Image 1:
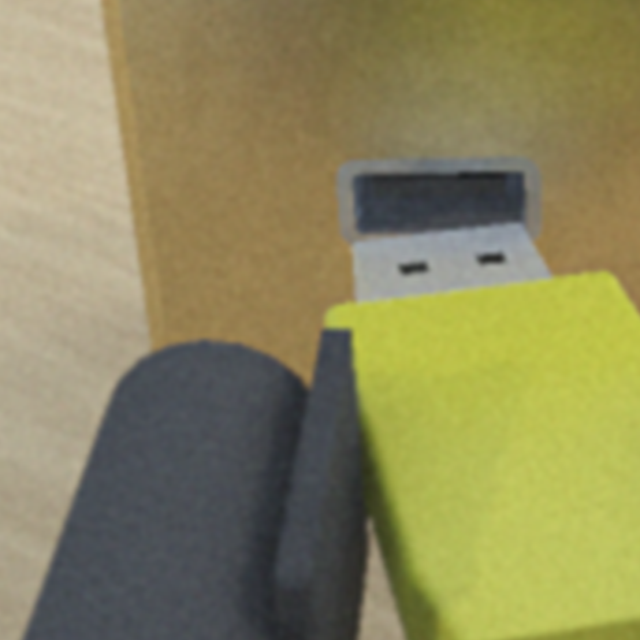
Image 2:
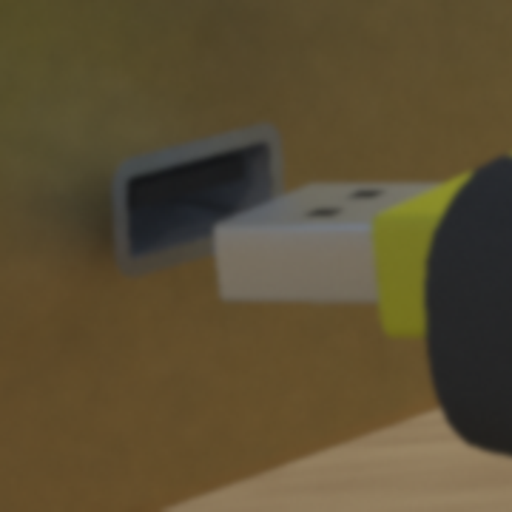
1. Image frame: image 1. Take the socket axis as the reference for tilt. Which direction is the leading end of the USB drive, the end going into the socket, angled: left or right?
left
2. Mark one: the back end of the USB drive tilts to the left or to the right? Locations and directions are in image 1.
right
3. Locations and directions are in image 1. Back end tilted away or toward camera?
toward
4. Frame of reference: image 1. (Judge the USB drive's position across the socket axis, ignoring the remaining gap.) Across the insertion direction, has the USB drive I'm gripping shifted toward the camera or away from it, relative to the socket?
It has shifted away from the camera.
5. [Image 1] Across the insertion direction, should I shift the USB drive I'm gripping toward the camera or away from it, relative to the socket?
I should shift it toward the camera.
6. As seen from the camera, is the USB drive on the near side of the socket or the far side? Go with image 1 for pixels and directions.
far
